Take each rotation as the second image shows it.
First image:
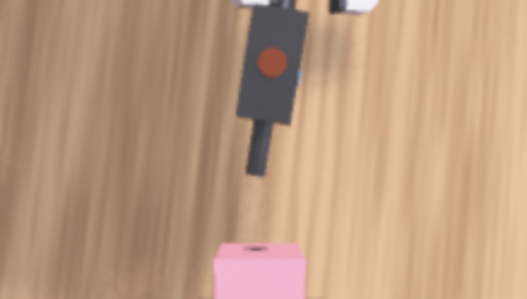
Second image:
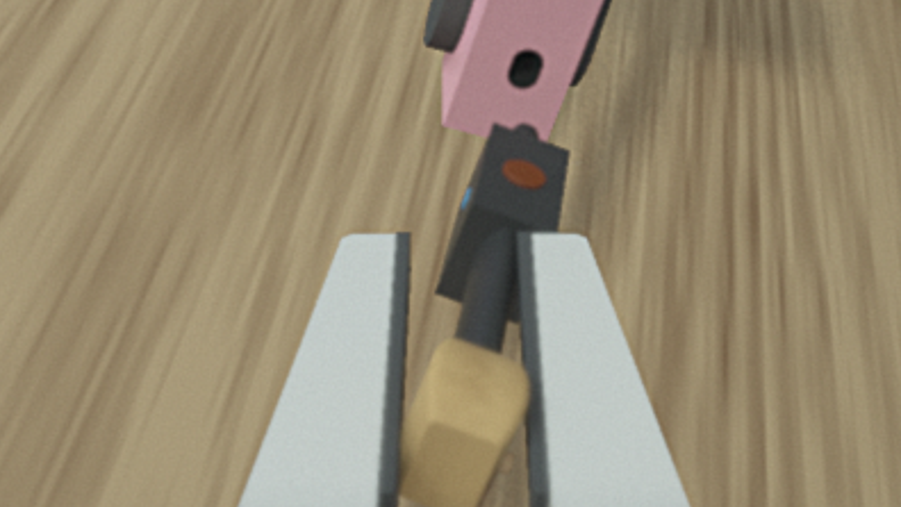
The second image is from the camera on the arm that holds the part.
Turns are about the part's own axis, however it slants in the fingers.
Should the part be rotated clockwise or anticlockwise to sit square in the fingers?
Anticlockwise
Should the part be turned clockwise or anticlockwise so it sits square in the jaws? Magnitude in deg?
19° anticlockwise
